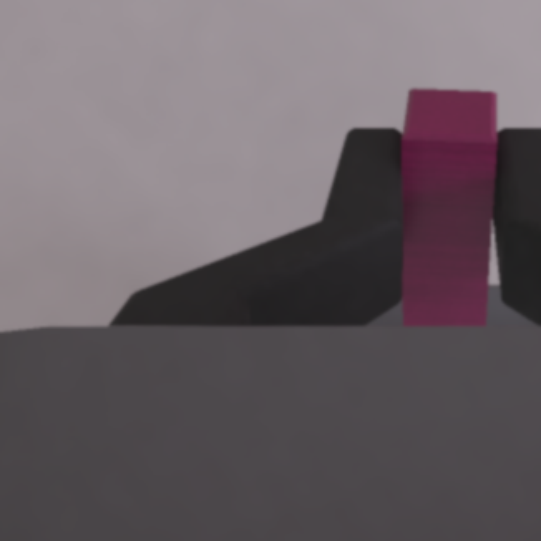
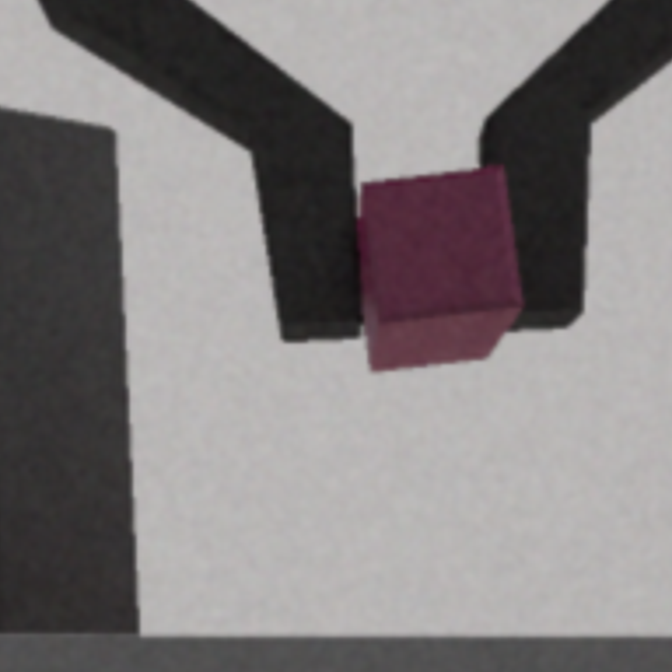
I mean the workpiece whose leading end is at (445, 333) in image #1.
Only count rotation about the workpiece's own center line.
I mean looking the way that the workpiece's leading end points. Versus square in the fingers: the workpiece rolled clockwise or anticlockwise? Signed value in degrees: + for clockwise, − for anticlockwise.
4
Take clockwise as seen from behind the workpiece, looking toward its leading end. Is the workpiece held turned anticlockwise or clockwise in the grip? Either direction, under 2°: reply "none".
clockwise
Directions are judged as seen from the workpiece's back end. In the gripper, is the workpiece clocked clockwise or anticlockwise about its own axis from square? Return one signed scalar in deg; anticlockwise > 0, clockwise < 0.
-4
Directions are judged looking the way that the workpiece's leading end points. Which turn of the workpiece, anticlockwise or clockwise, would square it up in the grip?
anticlockwise
